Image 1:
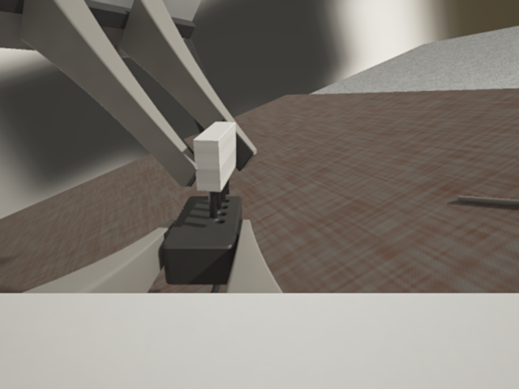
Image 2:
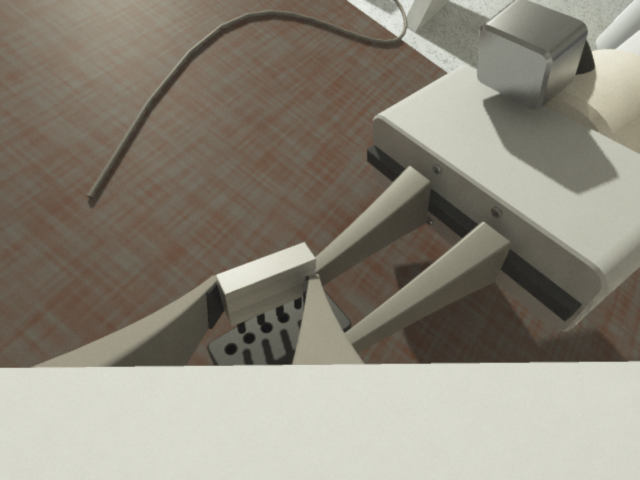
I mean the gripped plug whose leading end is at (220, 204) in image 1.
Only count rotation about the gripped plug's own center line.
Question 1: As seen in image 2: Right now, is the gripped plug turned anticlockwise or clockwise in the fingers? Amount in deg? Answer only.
29.0° anticlockwise
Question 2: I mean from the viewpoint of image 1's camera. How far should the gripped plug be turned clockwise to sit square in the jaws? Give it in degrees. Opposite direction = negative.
29.0
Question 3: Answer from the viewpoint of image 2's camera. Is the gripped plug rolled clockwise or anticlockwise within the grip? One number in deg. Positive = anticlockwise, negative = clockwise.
29.0
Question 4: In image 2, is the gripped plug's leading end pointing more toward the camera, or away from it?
away
